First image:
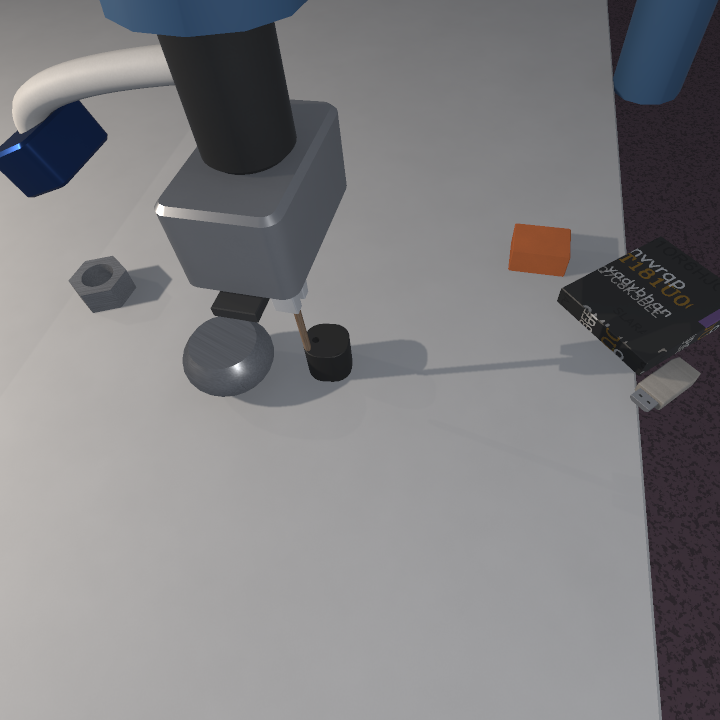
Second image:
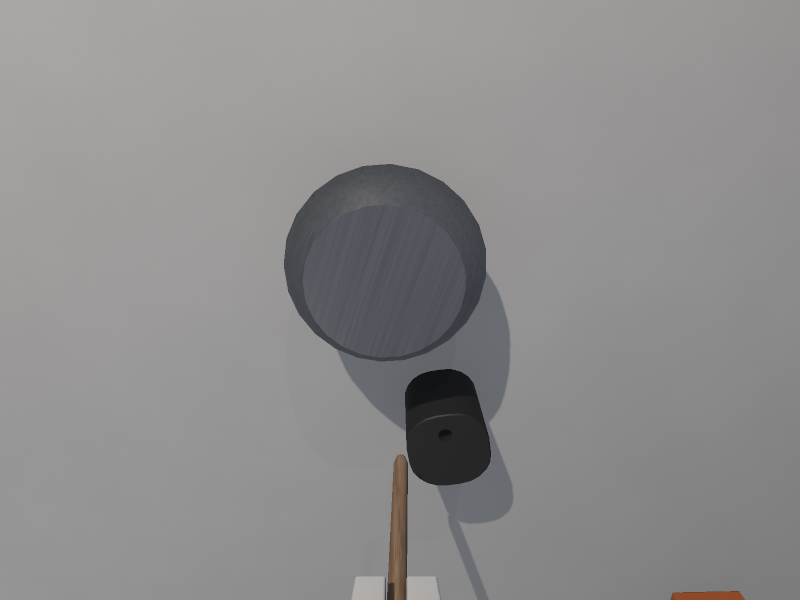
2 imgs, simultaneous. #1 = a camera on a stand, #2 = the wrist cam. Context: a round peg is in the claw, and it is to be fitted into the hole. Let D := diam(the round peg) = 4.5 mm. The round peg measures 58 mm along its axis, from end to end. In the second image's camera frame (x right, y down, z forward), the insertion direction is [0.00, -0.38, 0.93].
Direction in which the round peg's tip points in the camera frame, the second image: [0.03, -0.36, 0.93]
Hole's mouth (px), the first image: [315, 339]
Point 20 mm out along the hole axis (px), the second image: [452, 479]
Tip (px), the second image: [400, 457]
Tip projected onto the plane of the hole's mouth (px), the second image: [400, 437]
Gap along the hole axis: 10 mm
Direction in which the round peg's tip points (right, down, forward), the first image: [0.09, 0.56, 0.82]
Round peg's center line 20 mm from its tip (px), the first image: [302, 330]
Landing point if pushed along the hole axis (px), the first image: [310, 358]
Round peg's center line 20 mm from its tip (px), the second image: [399, 507]
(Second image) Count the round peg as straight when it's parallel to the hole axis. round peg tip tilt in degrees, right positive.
2
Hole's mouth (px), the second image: [445, 435]
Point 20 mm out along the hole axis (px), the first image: [311, 320]
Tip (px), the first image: [308, 349]
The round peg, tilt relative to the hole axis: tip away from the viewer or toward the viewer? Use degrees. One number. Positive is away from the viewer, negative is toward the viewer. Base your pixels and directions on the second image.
1
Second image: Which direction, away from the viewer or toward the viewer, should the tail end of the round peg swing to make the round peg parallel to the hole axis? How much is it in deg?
1° away
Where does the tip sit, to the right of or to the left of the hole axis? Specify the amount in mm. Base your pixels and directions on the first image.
6 mm left
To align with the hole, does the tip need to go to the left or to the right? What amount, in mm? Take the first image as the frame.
6 mm right
